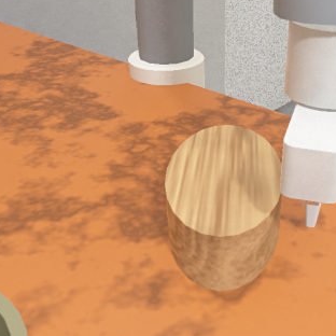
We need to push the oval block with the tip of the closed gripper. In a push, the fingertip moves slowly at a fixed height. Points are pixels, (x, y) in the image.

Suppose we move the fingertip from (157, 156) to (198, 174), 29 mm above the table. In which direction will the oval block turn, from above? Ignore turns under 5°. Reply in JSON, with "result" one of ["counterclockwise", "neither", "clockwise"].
{"result": "neither"}
